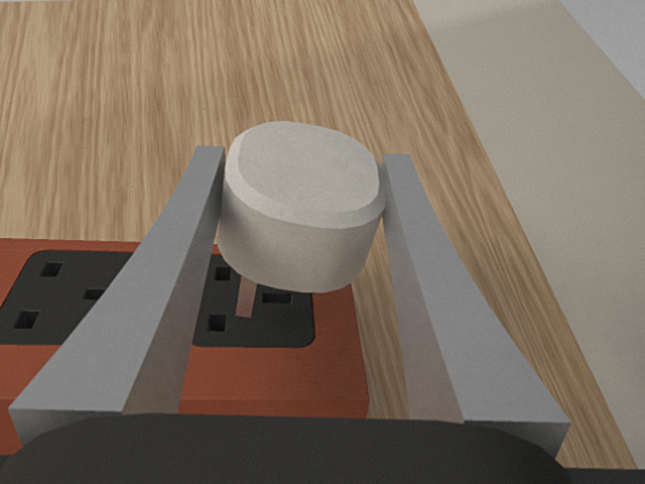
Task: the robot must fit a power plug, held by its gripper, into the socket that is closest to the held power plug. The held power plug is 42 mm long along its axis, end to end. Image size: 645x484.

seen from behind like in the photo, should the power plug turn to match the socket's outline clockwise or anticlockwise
anticlockwise
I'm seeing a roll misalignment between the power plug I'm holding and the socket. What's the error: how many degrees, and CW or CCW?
3° CW
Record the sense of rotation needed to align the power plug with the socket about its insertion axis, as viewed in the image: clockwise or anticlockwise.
anticlockwise
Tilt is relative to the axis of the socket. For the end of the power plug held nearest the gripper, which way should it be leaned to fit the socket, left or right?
left
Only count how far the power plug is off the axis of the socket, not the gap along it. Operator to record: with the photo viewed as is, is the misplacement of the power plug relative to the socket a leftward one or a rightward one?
Rightward
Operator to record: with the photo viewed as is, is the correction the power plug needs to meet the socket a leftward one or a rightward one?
Leftward
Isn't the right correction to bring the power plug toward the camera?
No
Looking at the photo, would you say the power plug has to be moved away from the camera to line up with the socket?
Yes
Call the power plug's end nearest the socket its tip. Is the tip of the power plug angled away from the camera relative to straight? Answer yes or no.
yes
